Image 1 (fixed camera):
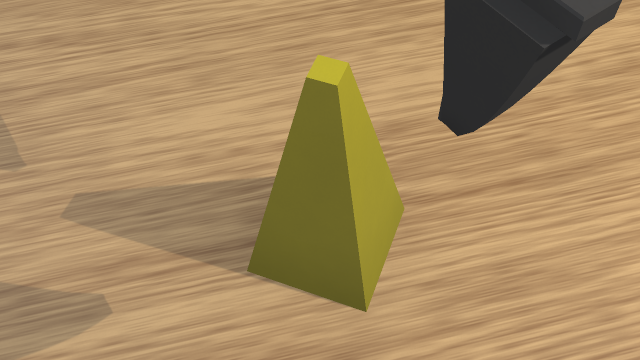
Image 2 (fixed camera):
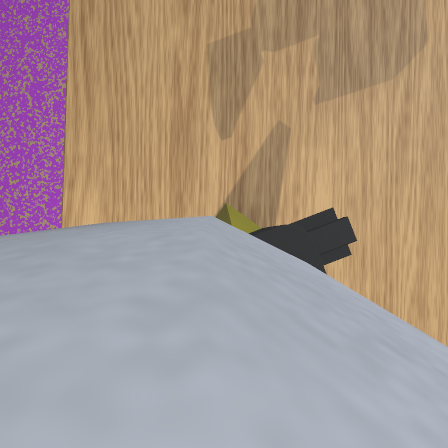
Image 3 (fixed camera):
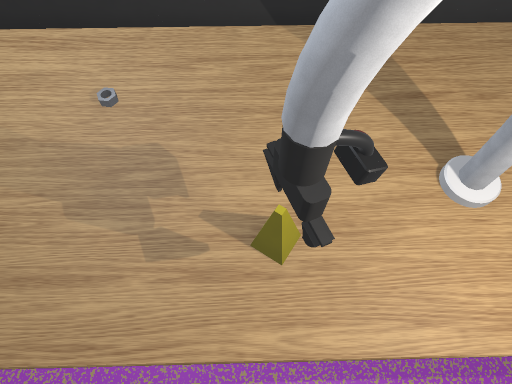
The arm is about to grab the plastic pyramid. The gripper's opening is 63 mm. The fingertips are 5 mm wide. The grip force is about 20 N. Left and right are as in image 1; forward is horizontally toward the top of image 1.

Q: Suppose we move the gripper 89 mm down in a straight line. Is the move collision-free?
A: No
